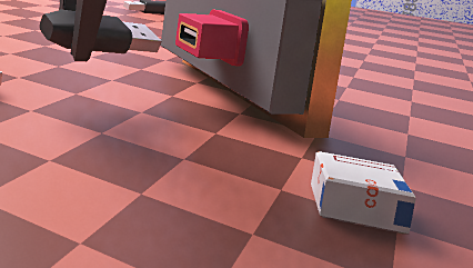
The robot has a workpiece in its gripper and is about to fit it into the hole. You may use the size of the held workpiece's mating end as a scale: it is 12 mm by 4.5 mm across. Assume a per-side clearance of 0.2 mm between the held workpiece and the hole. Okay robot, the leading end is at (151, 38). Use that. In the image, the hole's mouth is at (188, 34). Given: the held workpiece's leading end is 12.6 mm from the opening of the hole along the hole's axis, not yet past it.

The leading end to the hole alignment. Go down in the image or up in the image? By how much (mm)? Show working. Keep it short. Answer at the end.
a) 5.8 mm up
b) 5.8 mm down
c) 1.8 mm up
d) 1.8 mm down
Leading end at (151, 38), hole at (188, 34)
Gap along the axis ≈ 12.6 mm
Pushed straight in, it lands at (185, 39)
Its miss has a component of 5.2 px down in the image
Scale that way ≈ 2.97 px/mm
Offset = 5.2 / 2.97 = 1.8 mm
Final answer: c

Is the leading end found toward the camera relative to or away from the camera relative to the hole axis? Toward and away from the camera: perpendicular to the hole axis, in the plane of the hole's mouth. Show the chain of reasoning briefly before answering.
Leading end at (151, 38), hole at (188, 34)
Gap along the axis ≈ 12.6 mm
Pushed straight in, it lands at (185, 39)
Its miss has a component of 2.1 px away from the camera
Scale that way ≈ 1.29 px/mm
Offset = 2.1 / 1.29 = 1.6 mm
Final answer: Away

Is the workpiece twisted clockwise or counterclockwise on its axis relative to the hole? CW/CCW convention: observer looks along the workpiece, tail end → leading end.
Clockwise

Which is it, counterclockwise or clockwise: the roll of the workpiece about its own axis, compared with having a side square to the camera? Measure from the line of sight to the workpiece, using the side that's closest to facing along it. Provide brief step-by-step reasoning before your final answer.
Across its leading end, its midline runs from (148, 44) to (153, 32)
Square to the camera, that would run from (150, 45) to (151, 31)
So it's rolled about 24° clockwise
Final answer: Clockwise

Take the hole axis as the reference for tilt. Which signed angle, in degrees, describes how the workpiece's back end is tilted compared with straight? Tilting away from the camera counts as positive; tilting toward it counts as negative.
-14°

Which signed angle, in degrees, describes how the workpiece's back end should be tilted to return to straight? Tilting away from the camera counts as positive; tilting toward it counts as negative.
+14°

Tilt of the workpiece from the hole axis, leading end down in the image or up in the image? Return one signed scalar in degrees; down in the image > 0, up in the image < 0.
3

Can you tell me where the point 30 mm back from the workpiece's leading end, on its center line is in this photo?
(71, 29)

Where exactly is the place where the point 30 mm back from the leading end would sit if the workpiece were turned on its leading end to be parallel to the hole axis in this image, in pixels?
(62, 34)
